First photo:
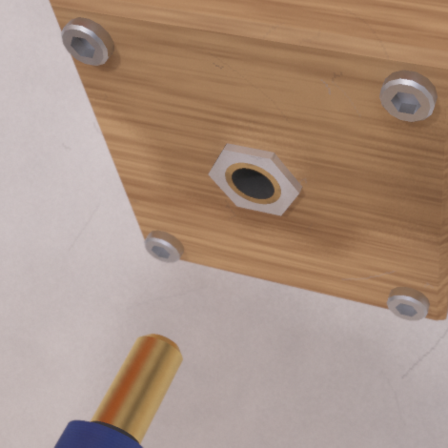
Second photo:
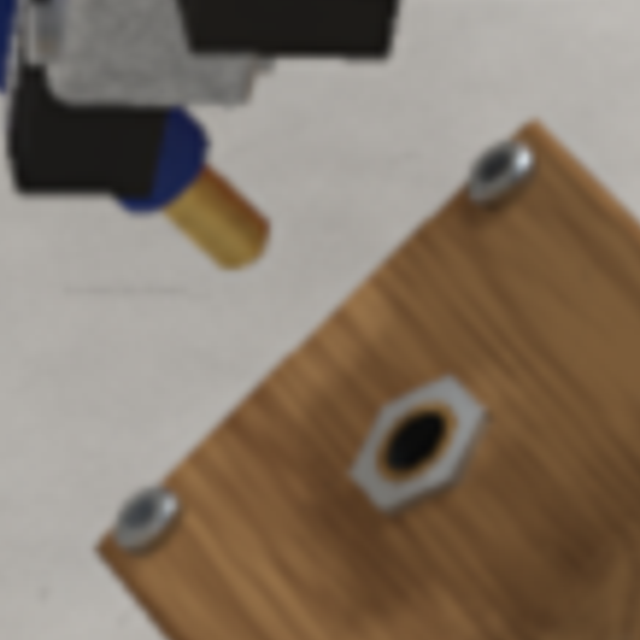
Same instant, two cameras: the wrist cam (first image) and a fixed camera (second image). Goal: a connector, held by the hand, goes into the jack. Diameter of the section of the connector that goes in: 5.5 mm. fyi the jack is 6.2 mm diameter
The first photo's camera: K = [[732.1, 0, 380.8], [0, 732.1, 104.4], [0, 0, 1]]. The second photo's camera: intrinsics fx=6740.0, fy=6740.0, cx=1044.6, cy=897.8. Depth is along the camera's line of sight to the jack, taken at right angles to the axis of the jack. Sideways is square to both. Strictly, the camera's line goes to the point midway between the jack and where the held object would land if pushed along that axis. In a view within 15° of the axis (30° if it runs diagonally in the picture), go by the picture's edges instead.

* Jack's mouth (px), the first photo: (253, 183)
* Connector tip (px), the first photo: (163, 343)
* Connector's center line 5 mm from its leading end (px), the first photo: (140, 386)
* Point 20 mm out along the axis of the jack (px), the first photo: (184, 309)
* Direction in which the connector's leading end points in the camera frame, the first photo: [0.27, -0.67, 0.69]
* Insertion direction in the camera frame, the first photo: [0.27, -0.66, 0.70]
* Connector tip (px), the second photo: (249, 248)
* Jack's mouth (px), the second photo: (416, 442)
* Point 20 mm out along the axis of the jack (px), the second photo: (270, 300)
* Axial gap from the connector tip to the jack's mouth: 25.3 mm
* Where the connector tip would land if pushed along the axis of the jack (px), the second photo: (434, 429)
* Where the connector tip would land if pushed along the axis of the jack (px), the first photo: (254, 175)
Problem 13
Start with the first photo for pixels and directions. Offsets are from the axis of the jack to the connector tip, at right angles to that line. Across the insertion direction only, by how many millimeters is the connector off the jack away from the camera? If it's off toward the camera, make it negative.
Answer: -1.8 mm
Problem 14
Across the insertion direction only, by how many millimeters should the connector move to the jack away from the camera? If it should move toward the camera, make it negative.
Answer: +1.8 mm
